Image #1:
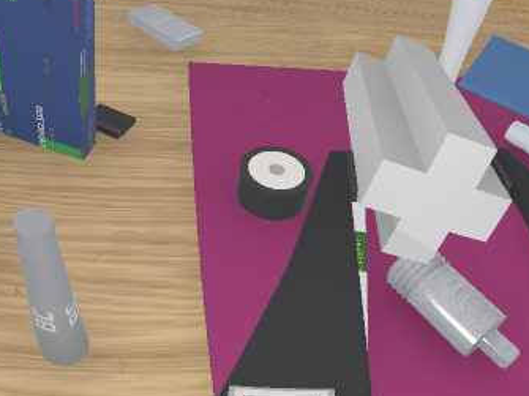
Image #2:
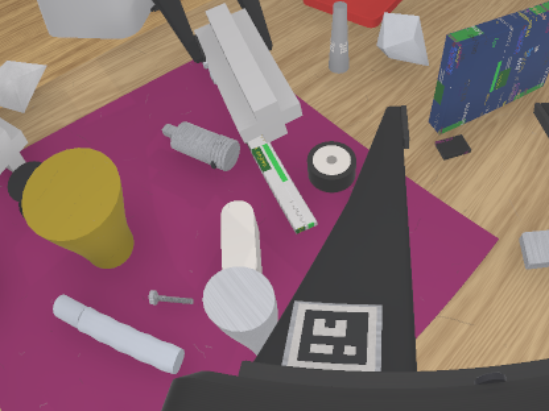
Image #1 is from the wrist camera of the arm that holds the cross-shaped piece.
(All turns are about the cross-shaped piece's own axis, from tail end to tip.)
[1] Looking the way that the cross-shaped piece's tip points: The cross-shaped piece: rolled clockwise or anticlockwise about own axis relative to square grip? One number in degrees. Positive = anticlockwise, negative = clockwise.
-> -21.3
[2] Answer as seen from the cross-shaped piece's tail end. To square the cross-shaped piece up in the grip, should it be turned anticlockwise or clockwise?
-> Anticlockwise
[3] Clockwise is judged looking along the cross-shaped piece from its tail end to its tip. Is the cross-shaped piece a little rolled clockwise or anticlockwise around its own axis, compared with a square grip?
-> Clockwise
